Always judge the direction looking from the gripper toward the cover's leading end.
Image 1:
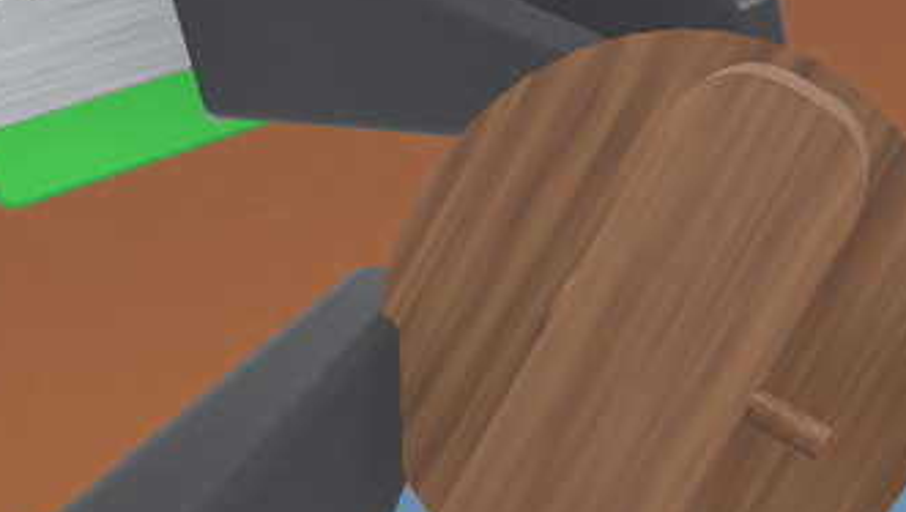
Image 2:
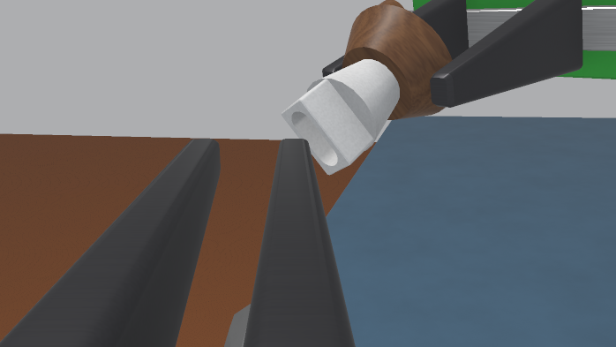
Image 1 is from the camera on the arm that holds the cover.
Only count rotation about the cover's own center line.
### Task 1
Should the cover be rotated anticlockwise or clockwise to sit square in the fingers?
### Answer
Anticlockwise
